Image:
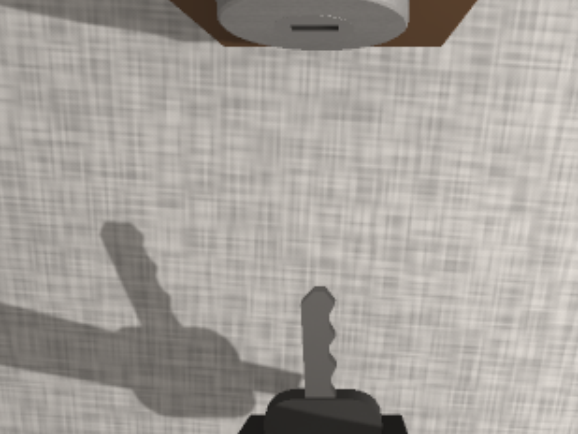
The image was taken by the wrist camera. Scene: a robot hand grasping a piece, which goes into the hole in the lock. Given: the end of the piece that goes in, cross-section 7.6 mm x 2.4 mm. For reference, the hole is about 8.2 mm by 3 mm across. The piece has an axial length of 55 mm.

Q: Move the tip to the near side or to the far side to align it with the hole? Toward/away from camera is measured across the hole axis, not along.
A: Near side
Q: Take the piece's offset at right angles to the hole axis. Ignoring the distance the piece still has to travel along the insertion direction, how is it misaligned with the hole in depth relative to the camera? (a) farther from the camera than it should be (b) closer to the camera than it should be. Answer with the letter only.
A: a
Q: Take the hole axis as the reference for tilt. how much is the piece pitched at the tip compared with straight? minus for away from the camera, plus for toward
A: +10°
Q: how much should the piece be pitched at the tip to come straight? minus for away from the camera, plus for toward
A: -10°
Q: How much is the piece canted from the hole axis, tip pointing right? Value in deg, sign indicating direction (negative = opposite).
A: -1
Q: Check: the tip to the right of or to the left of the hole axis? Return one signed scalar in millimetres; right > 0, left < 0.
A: 0.2
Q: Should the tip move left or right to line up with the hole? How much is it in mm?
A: Left, 0.2 mm
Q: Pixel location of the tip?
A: x=319, y=289
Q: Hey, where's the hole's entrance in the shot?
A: x=314, y=28
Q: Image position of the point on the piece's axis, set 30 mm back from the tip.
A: x=322, y=403
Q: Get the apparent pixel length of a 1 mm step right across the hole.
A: 5.9
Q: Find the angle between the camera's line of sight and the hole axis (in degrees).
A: 75 degrees
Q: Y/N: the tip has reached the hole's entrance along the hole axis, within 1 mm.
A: No
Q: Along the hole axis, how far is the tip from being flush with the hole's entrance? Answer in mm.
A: 47.4 mm
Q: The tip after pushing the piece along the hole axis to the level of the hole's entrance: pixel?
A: x=316, y=31
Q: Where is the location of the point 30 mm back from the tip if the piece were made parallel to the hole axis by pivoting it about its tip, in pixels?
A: x=321, y=420
